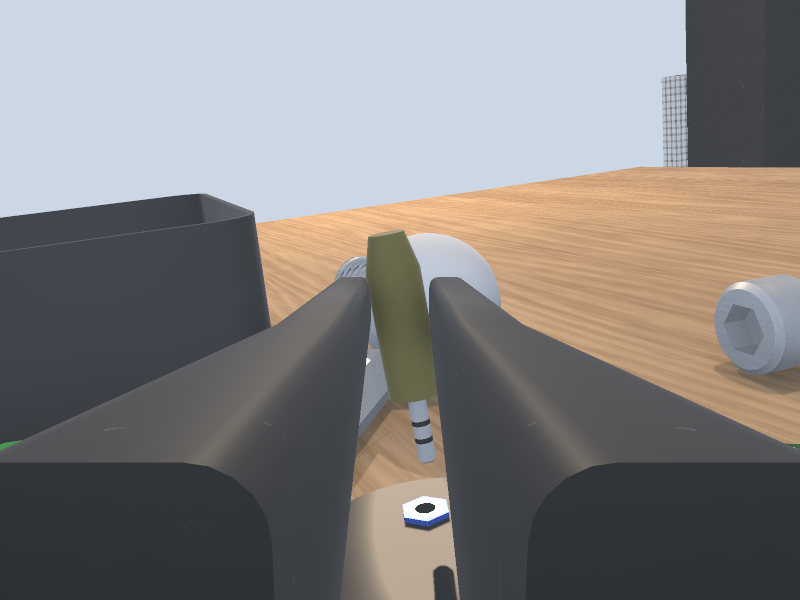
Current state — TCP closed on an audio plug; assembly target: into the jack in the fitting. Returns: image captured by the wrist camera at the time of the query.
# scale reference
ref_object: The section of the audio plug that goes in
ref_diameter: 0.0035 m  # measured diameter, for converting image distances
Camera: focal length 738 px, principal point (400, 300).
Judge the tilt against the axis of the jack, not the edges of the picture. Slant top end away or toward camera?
toward
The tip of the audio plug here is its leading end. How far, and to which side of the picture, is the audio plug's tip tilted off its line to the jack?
4° to the right
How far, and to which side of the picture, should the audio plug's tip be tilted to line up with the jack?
4° to the left
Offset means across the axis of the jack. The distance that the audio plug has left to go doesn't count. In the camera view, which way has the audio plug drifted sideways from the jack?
To the right
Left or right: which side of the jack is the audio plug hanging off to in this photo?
right
